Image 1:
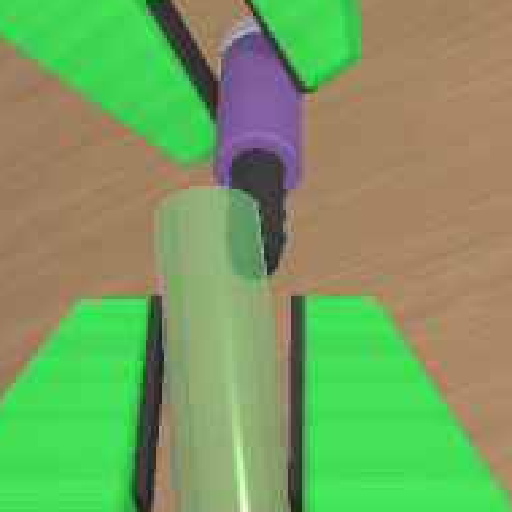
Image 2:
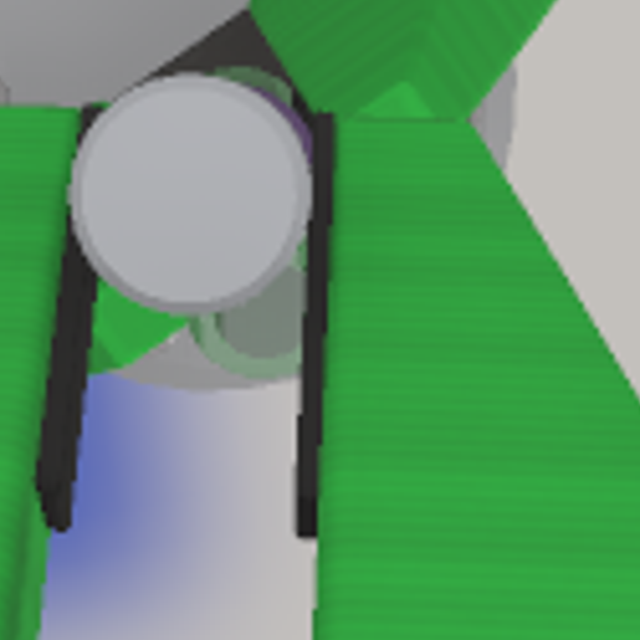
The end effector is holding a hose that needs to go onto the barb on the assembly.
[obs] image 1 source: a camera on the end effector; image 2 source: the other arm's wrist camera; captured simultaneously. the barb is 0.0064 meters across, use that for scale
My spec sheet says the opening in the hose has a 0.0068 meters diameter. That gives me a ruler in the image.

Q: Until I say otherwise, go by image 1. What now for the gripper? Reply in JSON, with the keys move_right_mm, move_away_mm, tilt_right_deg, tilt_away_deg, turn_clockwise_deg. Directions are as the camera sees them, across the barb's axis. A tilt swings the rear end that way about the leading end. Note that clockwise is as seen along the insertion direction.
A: {"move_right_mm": 5.1, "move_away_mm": 8.0, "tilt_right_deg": -8, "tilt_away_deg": -21, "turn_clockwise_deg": 0}
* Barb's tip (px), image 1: (254, 262)
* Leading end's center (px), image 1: (206, 211)
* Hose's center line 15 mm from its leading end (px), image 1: (220, 353)
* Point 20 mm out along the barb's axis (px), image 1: (249, 409)
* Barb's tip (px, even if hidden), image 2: (245, 165)
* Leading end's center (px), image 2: (266, 310)
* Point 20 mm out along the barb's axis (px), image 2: (261, 156)
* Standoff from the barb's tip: 1.9 mm
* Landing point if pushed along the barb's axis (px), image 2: (265, 313)
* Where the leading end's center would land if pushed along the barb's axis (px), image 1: (207, 198)
